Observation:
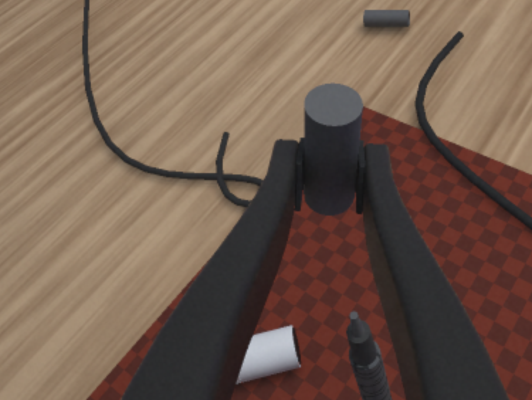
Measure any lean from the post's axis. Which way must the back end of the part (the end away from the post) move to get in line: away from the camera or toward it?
Away from the camera
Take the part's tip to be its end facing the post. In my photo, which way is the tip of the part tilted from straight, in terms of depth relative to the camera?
Away from the camera
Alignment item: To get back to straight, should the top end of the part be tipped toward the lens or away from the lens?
The top end should be tipped 2.8° away from the lens.
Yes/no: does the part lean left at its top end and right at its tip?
no
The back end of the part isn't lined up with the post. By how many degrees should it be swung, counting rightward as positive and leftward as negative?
-10.2°
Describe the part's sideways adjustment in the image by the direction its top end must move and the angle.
Left, 10.2°
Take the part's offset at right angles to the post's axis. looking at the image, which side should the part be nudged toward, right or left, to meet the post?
left
